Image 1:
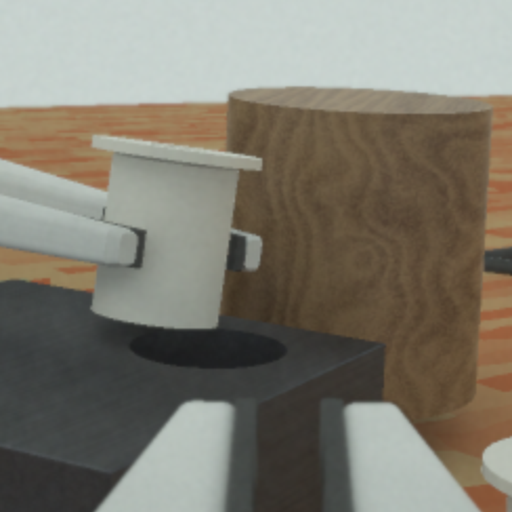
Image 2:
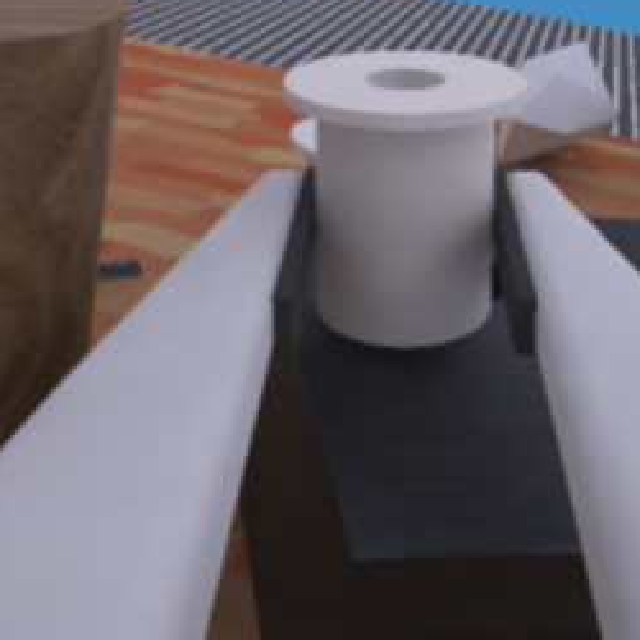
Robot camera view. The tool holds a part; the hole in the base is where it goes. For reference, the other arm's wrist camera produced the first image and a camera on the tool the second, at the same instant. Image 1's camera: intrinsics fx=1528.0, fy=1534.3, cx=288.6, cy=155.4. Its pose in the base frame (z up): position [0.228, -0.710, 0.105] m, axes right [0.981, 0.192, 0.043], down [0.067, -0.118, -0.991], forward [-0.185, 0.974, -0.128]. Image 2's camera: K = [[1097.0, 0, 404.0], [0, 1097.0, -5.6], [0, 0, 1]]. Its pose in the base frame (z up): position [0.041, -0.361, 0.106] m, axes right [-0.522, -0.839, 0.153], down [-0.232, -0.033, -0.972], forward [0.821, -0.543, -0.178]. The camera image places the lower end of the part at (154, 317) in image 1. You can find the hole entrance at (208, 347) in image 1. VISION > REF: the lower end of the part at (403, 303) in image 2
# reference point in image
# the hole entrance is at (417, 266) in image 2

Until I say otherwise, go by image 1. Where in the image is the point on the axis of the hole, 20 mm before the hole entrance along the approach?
(212, 235)
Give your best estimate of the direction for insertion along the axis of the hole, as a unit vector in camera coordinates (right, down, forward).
[-0.04, 0.99, 0.13]
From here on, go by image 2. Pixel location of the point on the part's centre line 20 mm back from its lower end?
(404, 163)
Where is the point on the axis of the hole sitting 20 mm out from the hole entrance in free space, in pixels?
(438, 140)
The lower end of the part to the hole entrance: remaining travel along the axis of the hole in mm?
2 mm
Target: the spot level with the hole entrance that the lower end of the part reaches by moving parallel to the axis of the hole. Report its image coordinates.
(401, 316)
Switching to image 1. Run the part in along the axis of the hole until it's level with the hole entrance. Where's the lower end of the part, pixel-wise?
(154, 326)
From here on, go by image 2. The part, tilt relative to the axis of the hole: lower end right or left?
Right
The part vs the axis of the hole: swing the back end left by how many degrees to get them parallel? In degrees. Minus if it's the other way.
-8
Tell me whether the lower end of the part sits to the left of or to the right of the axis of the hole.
Left
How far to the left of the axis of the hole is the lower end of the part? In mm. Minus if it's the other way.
1
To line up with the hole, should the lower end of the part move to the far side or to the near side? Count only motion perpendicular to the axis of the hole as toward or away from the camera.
Far side
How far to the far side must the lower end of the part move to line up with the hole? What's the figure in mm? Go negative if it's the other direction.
17
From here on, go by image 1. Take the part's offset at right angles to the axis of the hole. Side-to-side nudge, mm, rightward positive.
10 mm
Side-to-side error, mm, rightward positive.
-10 mm
